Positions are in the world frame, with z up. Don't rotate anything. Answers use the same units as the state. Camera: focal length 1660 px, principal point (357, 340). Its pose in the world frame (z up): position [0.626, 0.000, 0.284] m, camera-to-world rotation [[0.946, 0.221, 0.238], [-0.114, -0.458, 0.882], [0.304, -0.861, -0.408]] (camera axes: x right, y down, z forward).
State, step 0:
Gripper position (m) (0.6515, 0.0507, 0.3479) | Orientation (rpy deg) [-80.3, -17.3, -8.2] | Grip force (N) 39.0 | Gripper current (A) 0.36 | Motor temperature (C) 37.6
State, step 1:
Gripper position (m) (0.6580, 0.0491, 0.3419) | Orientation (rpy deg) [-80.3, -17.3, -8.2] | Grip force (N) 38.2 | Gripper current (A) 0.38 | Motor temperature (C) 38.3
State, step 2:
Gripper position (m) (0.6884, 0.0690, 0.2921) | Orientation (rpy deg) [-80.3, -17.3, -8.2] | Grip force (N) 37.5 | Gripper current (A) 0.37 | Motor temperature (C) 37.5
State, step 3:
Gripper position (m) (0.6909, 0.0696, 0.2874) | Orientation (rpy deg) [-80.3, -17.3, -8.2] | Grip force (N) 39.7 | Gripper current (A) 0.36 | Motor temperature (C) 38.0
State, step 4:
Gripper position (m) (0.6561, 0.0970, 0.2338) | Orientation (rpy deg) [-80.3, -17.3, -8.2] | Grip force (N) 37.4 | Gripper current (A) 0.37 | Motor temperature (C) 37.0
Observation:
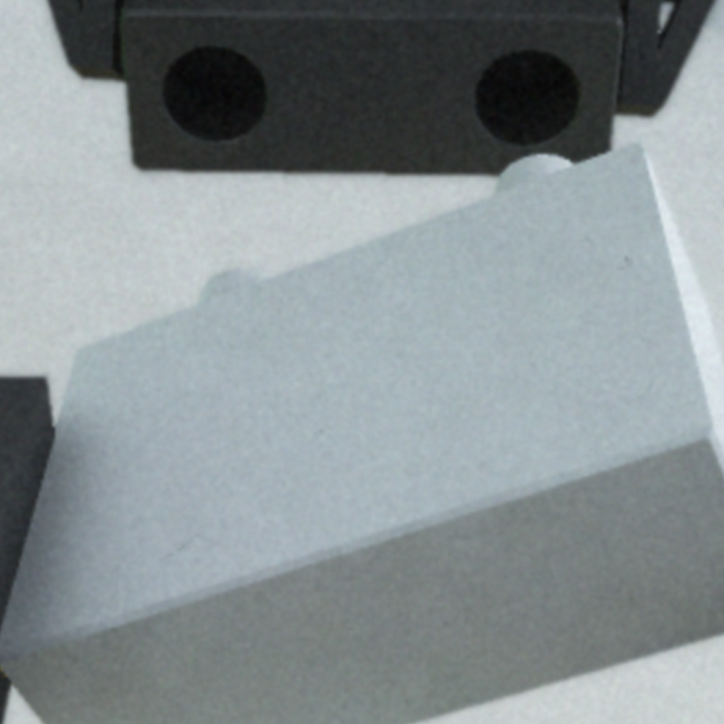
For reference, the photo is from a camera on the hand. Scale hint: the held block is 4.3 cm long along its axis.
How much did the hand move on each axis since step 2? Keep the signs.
(-0.0323, 0.0280, -0.0583)
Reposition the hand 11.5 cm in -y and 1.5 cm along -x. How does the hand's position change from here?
(-0.0150, -0.1150, 0.0000)
